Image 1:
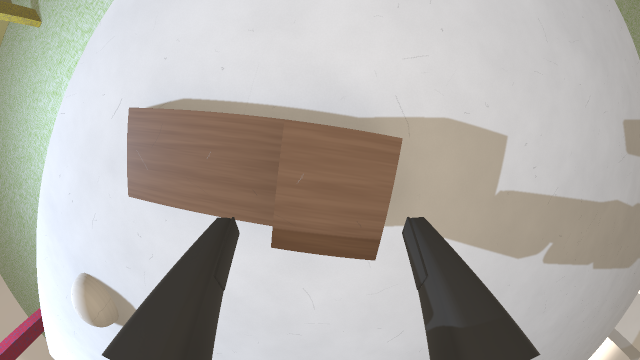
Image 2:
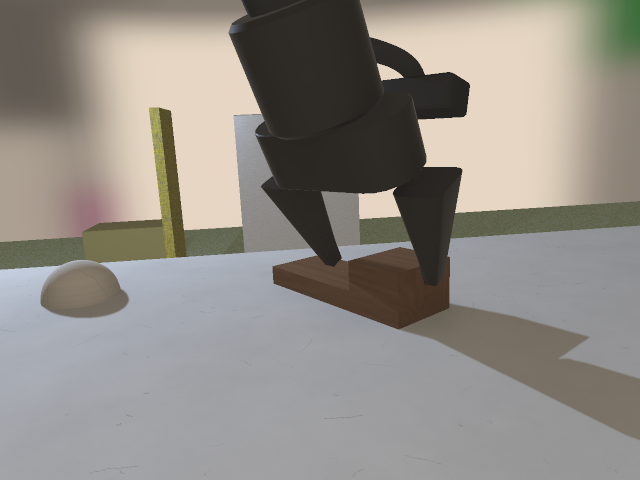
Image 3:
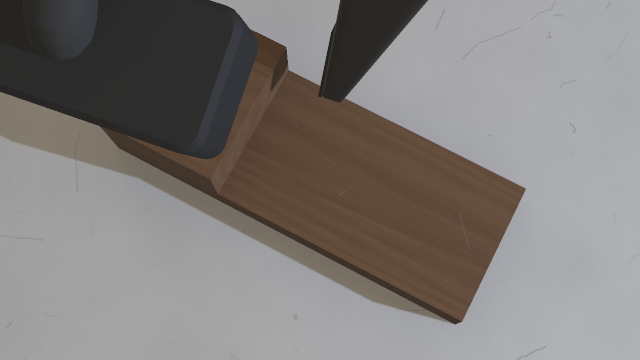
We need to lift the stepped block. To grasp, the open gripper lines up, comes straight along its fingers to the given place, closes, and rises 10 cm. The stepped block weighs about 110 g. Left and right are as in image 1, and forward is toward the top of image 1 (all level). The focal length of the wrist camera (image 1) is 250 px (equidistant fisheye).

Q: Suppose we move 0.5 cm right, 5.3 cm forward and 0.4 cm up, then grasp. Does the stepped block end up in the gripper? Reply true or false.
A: false

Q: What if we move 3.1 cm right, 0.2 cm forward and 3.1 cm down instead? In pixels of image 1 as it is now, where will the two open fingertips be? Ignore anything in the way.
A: (307, 201) and (435, 199)

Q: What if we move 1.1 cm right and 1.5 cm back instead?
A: (262, 255) and (420, 252)

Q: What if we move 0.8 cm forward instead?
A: (235, 209) and (405, 209)

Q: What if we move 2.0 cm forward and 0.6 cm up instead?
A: (228, 184) and (413, 184)

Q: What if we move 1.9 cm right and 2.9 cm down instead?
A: (287, 205) and (420, 204)

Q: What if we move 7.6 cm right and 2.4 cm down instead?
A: (390, 208) and (498, 203)

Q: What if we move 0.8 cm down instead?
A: (242, 218) and (399, 218)
